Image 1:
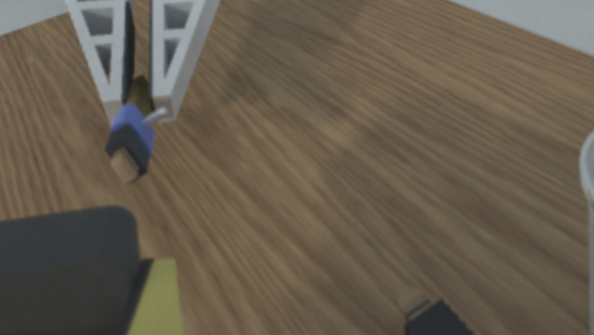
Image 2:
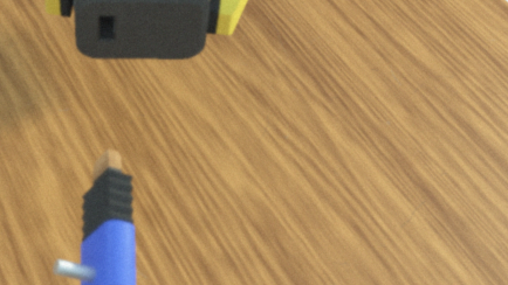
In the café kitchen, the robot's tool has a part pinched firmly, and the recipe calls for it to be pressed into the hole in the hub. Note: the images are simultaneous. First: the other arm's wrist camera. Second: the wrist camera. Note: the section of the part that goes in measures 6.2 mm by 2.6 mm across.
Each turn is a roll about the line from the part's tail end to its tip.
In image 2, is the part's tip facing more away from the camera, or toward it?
away

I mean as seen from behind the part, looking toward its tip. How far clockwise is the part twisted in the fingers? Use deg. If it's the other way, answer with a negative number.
28

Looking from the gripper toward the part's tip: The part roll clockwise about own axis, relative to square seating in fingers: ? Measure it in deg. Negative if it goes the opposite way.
28

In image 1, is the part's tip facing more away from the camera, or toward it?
toward
